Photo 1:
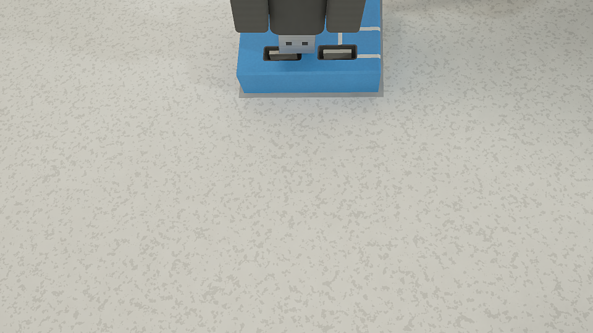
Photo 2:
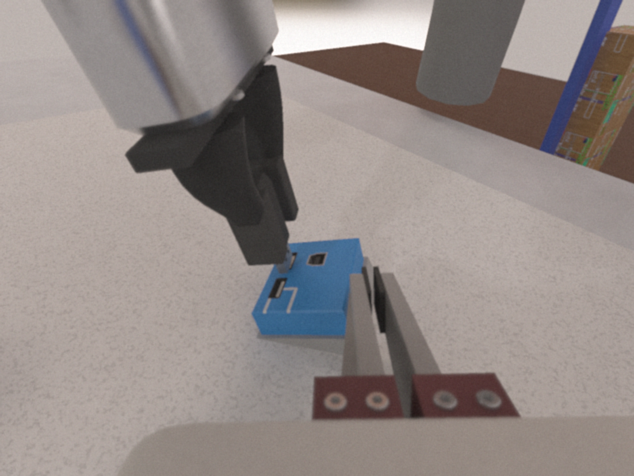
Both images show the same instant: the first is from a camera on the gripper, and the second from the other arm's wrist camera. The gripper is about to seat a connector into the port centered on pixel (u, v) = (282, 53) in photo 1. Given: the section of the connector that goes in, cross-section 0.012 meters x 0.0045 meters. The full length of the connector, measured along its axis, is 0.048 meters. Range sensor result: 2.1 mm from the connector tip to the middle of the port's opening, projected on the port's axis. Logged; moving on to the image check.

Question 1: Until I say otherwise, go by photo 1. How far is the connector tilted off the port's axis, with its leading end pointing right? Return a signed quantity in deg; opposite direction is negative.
-7

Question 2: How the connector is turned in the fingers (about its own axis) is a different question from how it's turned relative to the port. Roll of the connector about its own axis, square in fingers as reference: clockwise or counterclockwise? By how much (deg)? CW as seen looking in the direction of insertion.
0°

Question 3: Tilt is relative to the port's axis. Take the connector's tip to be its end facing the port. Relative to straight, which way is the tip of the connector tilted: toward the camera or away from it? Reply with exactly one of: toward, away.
toward

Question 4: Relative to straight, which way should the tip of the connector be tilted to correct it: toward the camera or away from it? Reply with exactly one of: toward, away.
away

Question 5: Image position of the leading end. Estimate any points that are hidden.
(296, 48)

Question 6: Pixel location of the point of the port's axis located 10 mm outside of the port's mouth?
(278, 36)

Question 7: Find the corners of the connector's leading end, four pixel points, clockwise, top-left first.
(279, 42), (314, 42), (314, 53), (278, 53)

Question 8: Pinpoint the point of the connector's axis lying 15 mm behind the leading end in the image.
(297, 19)

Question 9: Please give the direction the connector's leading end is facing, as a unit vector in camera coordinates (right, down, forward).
[0.00, 0.37, 0.93]

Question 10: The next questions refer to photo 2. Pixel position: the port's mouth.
(289, 261)

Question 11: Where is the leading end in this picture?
(286, 264)

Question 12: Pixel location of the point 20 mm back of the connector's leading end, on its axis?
(274, 232)

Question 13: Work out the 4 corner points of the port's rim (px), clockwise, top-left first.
(287, 253), (297, 252), (290, 269), (280, 269)

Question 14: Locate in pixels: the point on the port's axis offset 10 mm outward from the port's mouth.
(283, 244)

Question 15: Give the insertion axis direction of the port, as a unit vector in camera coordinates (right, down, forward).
[0.25, 0.81, 0.54]

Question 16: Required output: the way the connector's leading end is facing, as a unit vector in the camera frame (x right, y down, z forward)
[0.21, 0.74, 0.64]

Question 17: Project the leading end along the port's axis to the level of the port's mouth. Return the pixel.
(287, 267)

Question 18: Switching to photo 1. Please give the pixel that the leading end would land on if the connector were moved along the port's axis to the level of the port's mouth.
(297, 51)

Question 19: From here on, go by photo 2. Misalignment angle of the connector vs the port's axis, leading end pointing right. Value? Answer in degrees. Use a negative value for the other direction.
0

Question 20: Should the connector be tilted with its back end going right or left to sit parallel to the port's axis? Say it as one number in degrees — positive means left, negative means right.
0

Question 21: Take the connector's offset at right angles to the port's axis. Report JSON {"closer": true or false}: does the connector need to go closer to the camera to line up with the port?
{"closer": false}

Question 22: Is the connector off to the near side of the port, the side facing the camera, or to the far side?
near
